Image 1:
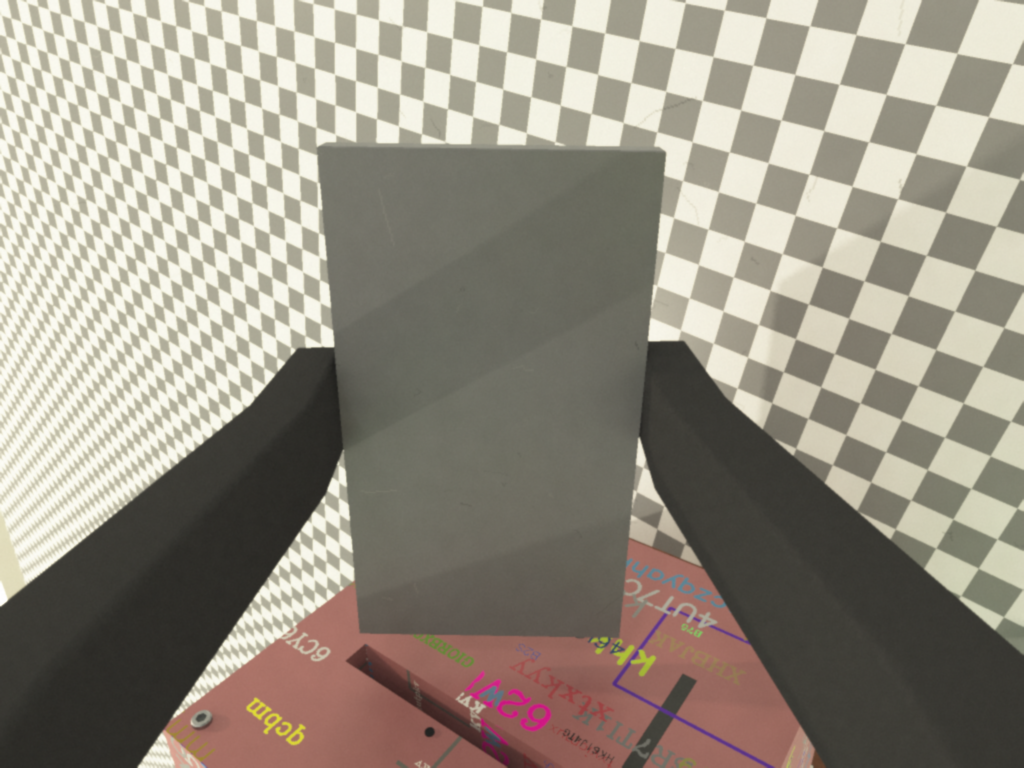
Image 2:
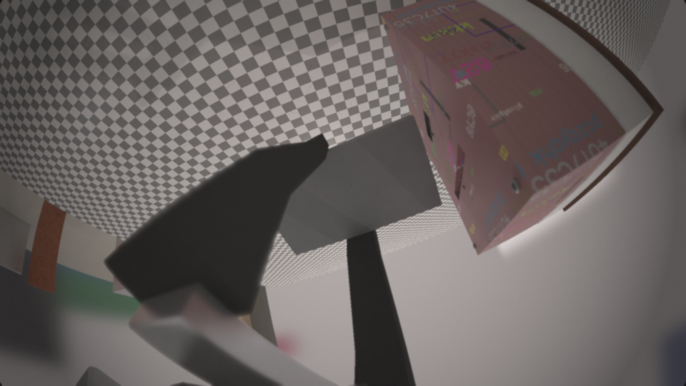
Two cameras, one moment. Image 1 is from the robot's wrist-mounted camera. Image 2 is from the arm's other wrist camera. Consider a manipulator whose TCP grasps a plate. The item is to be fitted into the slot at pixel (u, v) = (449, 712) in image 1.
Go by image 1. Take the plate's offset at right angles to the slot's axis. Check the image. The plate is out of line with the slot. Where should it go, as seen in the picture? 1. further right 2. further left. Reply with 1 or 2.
2
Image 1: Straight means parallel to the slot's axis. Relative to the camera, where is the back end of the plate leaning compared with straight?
Away from the camera
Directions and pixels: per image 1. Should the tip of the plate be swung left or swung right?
It should be swung right.
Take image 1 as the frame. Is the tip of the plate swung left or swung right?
It's swung left.
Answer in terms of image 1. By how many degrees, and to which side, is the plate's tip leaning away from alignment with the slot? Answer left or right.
2 degrees, left
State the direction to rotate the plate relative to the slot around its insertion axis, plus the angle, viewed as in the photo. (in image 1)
clockwise, 36°
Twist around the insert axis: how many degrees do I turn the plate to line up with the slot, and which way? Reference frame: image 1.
36°, clockwise
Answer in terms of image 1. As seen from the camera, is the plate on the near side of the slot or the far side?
far
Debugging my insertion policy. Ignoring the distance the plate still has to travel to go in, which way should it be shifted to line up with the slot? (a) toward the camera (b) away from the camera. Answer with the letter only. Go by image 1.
a
